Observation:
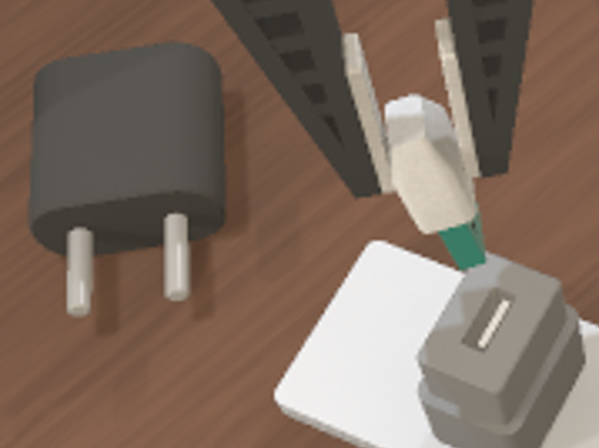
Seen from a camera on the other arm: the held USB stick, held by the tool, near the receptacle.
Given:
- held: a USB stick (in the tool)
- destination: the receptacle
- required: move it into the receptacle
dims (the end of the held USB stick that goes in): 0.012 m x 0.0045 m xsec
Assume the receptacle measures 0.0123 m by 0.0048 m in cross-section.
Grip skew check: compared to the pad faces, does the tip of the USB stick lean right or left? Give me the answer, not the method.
right
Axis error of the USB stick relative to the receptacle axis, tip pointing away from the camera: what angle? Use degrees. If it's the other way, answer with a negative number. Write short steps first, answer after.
Tip at (469, 238)
30 mm back along its center line: (404, 120)
If it were straight, that would be at (439, 130)
The difference has a component of 21.0 px farther from the camera
At about 5.62 px/mm, that's 21.0 / 5.62 = 3.7 mm
Its top leans asin(3.7 / 30) = 7° that way, so its tip points closer to the camera
Answer: -7
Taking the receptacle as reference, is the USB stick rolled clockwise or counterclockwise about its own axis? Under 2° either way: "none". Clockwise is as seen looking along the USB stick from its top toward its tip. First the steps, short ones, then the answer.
Across its tip, its midline runs from (456, 242) to (483, 234)
Matched to the receptacle, that would run from (458, 235) to (481, 241)
So it's rolled about 36° counterclockwise
Answer: counterclockwise
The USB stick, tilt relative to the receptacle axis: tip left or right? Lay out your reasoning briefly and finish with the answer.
Tip at (469, 238)
30 mm back along its center line: (404, 120)
If it were straight, that would be at (439, 130)
The difference has a component of 31.4 px left
At about 6.98 px/mm, that's 31.4 / 6.98 = 4.5 mm
Its top leans asin(4.5 / 30) = 9° that way, so its tip points right
Answer: right
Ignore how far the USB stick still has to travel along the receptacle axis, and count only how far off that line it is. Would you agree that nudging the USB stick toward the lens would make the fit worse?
No
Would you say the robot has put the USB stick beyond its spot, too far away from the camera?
Yes
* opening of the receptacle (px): (488, 319)
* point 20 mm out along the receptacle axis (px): (472, 260)
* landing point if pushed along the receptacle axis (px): (489, 309)
